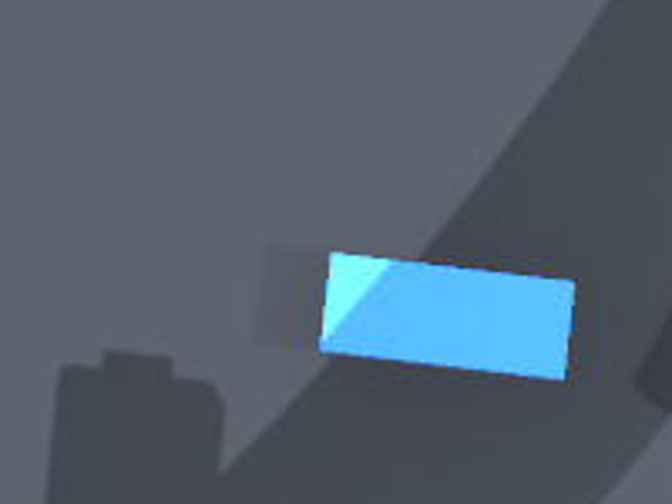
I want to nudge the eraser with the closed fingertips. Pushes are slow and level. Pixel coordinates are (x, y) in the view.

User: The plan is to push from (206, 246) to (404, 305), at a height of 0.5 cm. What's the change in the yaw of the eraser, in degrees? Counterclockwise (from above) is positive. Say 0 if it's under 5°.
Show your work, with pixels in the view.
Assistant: In the view, it goes mostly right.
The center of mass is at (446, 317).
The push's line passes through the center of mass.
Pushing right, through the center of mass, slides it with almost no turn.
Answer: 0
